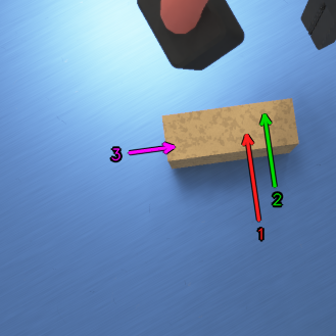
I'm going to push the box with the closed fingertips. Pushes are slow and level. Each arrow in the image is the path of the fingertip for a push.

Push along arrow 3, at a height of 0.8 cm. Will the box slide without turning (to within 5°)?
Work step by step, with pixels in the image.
The push goes from (129, 152) to (172, 146).
In the image, it goes mostly right.
The center of mass is at (228, 135).
The push's line passes through the center of mass.
Pushing right, through the center of mass, slides it with almost no turn.
Answer: Yes
